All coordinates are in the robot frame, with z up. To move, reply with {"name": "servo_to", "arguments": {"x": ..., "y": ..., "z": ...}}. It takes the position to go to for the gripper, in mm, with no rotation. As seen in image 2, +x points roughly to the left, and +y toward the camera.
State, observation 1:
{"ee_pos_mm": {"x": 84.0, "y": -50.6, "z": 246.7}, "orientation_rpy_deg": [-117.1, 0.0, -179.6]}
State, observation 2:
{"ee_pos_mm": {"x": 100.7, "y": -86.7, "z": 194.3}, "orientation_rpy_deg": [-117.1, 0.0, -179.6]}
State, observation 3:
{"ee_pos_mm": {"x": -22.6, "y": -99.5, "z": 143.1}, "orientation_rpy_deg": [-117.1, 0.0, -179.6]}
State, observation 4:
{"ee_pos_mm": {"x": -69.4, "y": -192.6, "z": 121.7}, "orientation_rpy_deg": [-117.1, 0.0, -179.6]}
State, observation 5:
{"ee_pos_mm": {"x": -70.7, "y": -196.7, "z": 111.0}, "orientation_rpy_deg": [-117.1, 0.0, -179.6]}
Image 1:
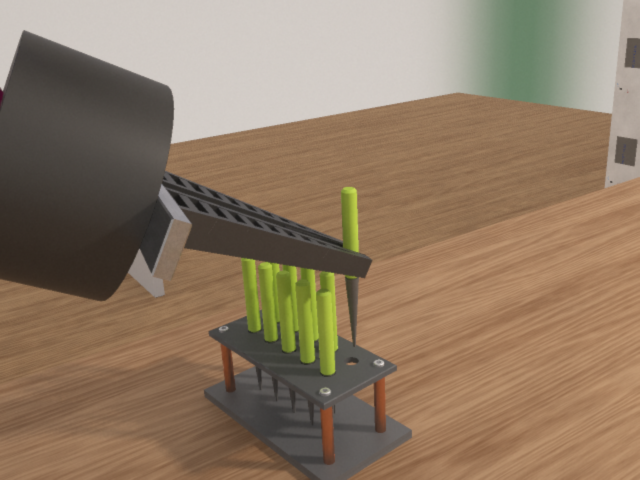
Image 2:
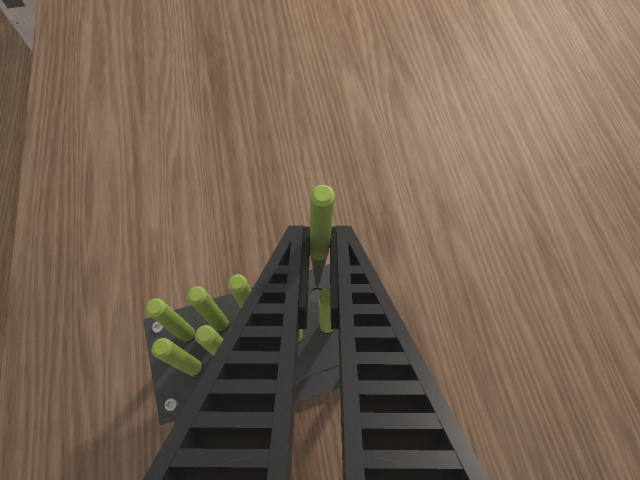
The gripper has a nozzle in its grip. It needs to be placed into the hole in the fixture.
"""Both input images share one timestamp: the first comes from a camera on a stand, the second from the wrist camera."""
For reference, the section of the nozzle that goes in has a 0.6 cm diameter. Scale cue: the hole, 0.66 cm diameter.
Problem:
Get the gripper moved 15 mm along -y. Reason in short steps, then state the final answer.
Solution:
Now at {"x": -70.7, "y": -196.7, "z": 111.0}
Move by {"x": 0.0, "y": -15.0, "z": 0.0}
x: -70.7 + 0.0 = -70.7
y: -196.7 - 15.0 = -211.7
z: 111.0 + 0.0 = 111.0
Answer: {"name": "servo_to", "arguments": {"x": -70.7, "y": -211.7, "z": 111.0}}
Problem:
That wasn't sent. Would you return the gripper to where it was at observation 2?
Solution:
{"name": "servo_to", "arguments": {"x": 100.7, "y": -86.7, "z": 194.3}}
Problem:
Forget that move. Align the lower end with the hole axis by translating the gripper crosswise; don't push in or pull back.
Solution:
{"name": "servo_to", "arguments": {"x": -70.7, "y": -194.9, "z": 111.0}}
